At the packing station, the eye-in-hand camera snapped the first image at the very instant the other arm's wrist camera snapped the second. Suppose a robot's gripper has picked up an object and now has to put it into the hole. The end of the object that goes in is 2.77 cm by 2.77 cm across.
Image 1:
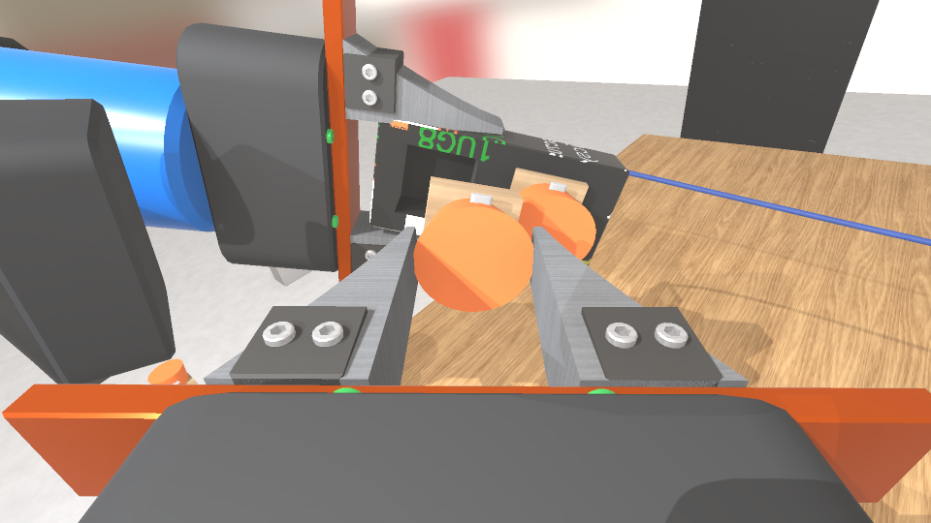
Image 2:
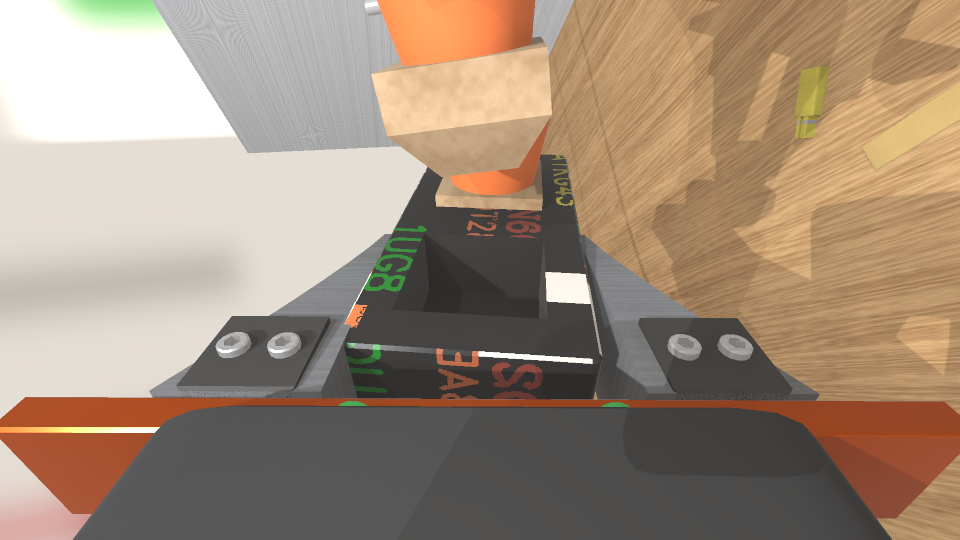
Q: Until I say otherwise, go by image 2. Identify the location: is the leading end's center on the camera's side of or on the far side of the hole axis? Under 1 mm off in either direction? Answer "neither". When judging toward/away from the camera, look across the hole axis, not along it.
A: Far side
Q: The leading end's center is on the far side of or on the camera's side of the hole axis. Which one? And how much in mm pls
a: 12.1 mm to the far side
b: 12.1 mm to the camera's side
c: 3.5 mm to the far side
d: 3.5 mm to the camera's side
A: a
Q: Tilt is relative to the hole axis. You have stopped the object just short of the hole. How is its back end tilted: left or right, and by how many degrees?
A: Left, 8°
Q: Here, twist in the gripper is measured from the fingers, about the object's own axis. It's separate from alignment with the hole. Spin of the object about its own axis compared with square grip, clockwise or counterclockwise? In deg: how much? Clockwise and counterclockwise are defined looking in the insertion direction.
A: 11 degrees clockwise
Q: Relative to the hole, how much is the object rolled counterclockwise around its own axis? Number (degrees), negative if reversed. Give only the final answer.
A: 1
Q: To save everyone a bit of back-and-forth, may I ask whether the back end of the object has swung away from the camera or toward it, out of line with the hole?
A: Away
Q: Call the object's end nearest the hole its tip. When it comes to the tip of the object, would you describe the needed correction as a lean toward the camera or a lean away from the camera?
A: Away
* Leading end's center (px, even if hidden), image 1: (465, 214)
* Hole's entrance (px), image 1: (435, 186)
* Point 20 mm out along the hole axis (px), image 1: (430, 209)
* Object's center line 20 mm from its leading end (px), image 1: (469, 235)
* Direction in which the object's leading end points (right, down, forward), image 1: [-0.07, -0.43, 0.90]
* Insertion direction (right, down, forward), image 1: [0.01, -0.54, 0.84]
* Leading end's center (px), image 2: (482, 160)
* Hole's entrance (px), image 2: (477, 269)
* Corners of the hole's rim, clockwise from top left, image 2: (424, 232), (544, 238), (547, 319), (392, 309)
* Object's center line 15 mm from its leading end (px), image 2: (470, 82)
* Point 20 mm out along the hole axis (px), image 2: (475, 178)
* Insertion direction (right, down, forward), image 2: [0.00, 0.82, 0.58]
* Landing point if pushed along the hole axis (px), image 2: (482, 239)
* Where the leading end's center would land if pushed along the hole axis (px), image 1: (466, 193)
